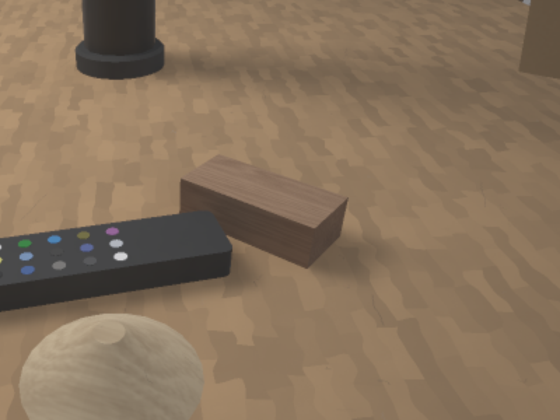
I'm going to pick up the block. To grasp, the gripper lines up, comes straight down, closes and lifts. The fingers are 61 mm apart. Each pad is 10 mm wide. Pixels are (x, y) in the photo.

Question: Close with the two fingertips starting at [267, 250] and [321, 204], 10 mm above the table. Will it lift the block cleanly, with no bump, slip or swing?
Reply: Yes
